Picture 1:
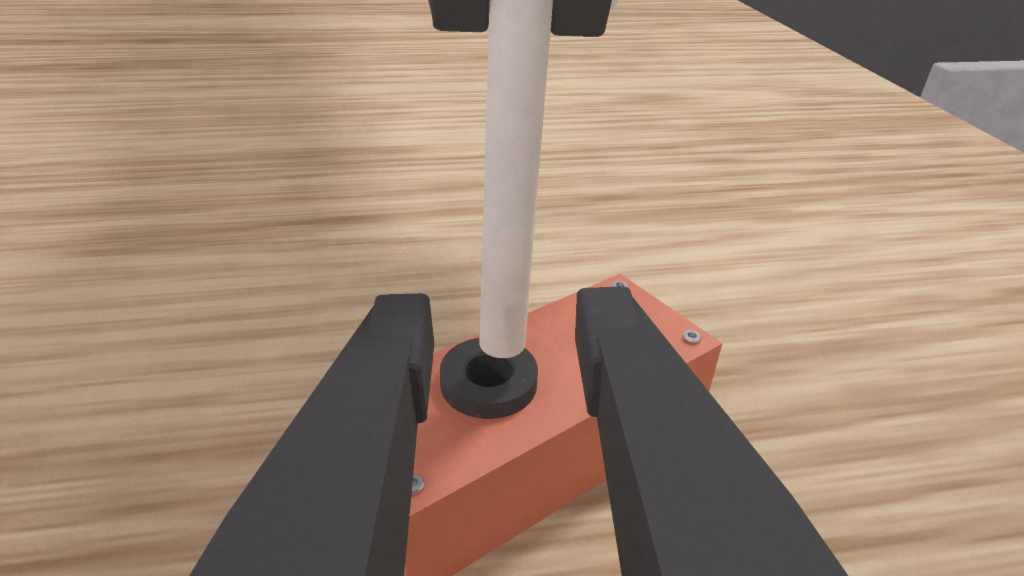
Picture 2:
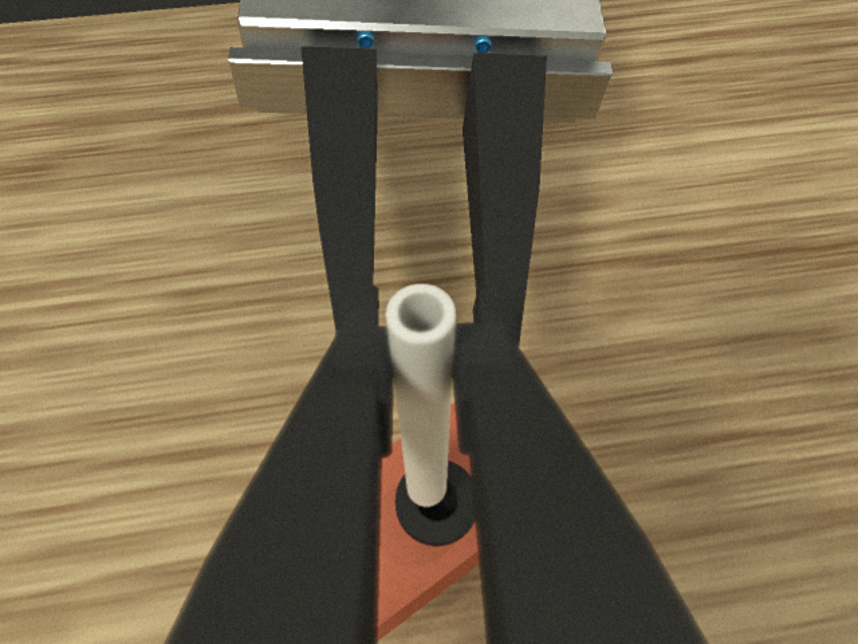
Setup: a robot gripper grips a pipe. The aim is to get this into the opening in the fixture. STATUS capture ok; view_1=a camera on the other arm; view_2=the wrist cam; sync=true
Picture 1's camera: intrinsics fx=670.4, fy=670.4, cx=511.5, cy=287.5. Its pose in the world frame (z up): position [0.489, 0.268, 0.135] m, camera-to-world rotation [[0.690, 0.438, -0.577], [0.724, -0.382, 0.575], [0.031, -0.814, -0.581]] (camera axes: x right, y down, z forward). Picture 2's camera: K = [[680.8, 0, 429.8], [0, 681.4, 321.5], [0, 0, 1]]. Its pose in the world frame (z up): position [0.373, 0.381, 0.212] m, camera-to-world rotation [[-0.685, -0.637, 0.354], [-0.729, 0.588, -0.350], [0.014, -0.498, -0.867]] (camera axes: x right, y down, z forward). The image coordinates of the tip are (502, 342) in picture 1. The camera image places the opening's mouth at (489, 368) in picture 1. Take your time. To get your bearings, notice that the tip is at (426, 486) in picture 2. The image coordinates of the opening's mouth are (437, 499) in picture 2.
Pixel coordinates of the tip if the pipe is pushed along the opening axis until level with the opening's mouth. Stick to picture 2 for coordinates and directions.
(426, 495)

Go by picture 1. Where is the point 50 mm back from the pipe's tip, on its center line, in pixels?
(514, 123)

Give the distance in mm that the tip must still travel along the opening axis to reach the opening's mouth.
8.3 mm

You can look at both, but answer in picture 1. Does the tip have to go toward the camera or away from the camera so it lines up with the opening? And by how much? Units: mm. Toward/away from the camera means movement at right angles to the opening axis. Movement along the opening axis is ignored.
Away, 0.9 mm

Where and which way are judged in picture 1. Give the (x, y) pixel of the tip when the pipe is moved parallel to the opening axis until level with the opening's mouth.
(501, 371)

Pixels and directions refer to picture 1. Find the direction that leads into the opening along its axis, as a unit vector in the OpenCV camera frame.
[-0.03, 0.81, 0.58]

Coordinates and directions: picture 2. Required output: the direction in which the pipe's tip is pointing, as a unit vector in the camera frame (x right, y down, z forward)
[0.00, 0.50, 0.87]

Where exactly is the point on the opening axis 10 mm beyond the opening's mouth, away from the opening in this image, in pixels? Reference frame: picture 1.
(489, 334)

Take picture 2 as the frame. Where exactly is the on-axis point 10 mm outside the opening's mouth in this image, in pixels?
(437, 488)

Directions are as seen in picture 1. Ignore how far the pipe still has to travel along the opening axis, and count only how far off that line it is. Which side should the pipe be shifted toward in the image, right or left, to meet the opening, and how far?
Left, 2.8 mm
